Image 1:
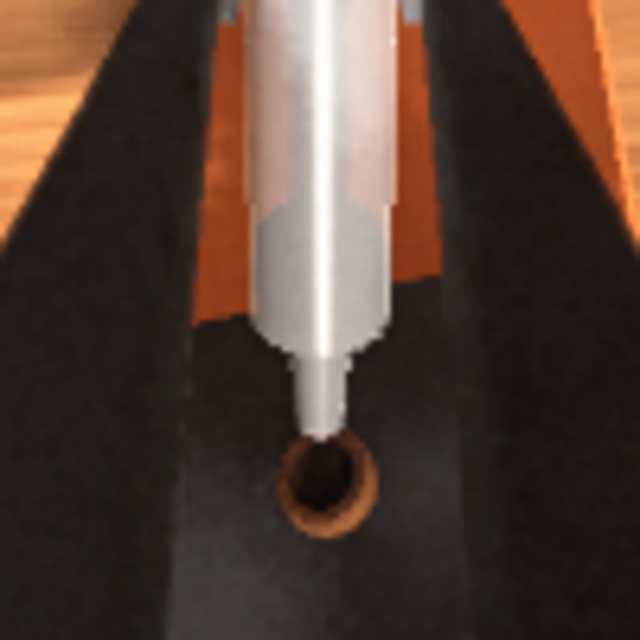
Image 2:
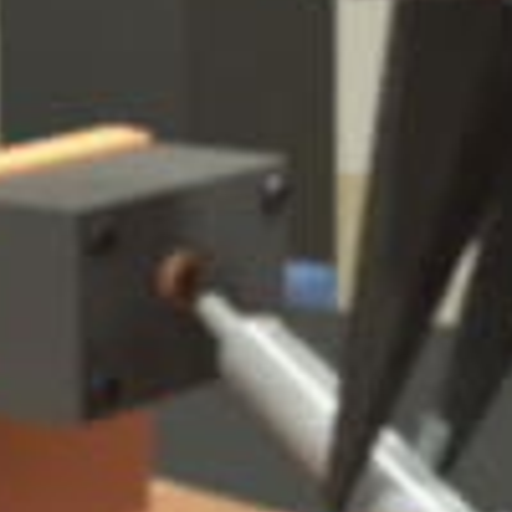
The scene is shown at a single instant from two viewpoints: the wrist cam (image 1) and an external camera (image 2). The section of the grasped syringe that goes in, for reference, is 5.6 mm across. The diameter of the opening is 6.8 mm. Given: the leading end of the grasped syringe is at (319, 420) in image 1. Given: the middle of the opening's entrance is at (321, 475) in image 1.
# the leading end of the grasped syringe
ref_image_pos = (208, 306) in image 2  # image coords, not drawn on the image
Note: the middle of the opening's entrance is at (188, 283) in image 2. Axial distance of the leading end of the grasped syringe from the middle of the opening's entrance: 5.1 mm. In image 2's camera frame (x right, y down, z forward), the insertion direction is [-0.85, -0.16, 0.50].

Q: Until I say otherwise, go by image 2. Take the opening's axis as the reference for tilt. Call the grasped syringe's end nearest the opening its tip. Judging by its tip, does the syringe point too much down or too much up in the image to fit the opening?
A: up

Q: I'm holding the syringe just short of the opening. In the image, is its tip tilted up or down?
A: Up

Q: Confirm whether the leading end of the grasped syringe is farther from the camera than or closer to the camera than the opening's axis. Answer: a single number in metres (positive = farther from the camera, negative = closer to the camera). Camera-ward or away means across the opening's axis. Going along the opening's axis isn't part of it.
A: -0.0009

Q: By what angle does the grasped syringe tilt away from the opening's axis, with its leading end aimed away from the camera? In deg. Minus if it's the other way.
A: 13

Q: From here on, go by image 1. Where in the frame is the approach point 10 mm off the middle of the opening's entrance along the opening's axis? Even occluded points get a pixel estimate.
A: (286, 435)

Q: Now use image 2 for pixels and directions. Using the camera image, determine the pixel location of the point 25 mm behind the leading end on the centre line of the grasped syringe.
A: (290, 389)

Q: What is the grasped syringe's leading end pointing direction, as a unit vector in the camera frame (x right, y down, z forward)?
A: [-0.57, -0.60, 0.56]

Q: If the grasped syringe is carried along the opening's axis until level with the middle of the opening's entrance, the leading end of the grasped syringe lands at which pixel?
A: (183, 303)

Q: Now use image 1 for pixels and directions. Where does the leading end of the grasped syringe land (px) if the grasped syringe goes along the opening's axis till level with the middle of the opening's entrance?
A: (336, 440)
